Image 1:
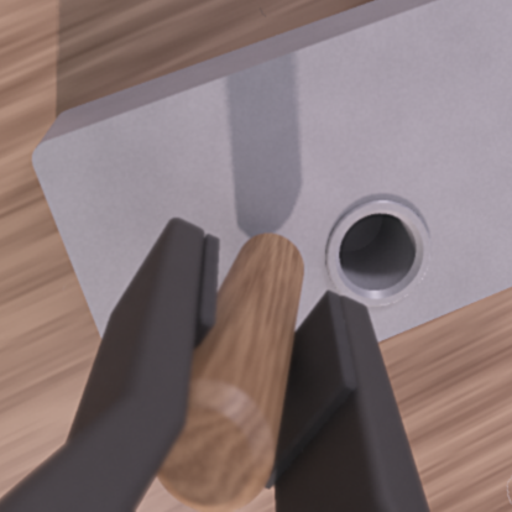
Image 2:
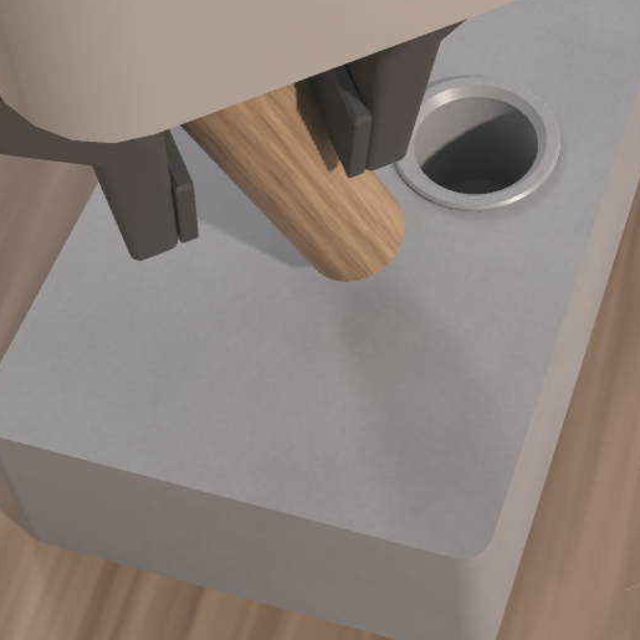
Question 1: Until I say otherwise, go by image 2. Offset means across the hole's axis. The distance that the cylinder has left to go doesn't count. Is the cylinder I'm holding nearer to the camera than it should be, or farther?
It's nearer than it should be.

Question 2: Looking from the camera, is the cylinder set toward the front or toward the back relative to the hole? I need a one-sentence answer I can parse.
It is set toward the front.

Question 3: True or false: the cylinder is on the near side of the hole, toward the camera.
True

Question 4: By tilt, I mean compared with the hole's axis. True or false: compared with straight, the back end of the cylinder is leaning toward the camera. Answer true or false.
true

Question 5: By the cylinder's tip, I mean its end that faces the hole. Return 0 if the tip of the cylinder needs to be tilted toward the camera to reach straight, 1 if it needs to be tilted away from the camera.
0

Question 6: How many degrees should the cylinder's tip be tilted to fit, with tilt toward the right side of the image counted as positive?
-17°

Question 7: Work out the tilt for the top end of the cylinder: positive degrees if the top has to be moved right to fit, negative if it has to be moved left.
+17°

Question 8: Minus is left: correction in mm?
16.9 mm

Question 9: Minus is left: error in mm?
-16.9 mm
